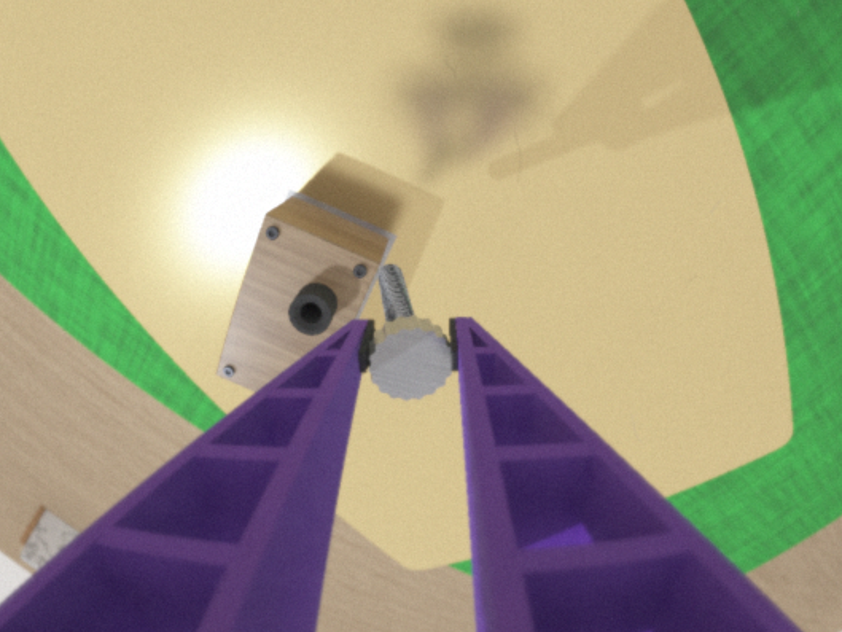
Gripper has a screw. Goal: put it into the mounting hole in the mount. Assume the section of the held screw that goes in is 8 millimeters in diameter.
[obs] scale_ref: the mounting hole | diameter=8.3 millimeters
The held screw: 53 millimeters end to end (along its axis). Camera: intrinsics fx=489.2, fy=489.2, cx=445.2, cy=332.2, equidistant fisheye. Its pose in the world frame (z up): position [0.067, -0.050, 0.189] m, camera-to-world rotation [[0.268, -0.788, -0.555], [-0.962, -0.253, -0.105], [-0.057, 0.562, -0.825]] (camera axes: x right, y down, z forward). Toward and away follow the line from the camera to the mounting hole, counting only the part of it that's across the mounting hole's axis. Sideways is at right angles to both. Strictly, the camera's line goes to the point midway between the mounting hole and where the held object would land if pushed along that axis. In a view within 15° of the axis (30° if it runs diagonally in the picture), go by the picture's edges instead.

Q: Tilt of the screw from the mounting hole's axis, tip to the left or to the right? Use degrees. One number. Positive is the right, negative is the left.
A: -11
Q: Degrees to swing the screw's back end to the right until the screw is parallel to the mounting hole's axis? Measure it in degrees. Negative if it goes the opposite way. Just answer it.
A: -11
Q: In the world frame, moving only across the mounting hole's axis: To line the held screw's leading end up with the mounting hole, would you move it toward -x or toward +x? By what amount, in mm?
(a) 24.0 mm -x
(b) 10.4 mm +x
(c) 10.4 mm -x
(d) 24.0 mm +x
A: a
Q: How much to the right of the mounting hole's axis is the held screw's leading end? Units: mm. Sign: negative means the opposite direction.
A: 18.7
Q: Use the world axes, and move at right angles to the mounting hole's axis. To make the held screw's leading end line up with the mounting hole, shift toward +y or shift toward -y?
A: +y
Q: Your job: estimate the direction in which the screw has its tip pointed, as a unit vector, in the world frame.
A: [-0.14, 0.22, -0.97]
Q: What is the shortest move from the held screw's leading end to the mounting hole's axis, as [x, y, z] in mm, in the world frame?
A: [-24.0, 24.1, 4.8]
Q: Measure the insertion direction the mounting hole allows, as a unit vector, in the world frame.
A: [-0.17, 0.03, -0.99]
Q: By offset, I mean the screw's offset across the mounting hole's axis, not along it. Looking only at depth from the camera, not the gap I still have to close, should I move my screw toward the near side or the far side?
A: Toward the far side.
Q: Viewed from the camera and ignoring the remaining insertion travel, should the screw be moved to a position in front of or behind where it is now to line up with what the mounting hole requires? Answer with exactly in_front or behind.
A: behind
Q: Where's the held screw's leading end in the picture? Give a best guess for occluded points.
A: [390, 274]
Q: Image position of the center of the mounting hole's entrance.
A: [309, 315]
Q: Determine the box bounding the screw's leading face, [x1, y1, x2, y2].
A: [377, 263, 402, 285]
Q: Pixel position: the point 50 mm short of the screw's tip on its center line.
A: [410, 359]
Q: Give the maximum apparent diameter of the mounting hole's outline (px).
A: 23 px
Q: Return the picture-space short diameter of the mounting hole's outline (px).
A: 21 px
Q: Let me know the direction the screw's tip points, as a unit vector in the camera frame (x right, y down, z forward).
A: [-0.19, -0.49, 0.85]
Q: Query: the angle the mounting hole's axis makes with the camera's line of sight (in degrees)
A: 27°
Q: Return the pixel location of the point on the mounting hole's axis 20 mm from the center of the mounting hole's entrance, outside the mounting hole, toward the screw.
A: [295, 340]
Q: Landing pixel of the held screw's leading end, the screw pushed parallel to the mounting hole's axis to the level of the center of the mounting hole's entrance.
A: [392, 267]
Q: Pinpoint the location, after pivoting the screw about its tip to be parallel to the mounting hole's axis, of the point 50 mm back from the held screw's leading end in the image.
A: [370, 347]
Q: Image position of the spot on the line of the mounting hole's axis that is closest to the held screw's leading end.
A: [304, 324]
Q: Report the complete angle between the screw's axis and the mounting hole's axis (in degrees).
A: 11°
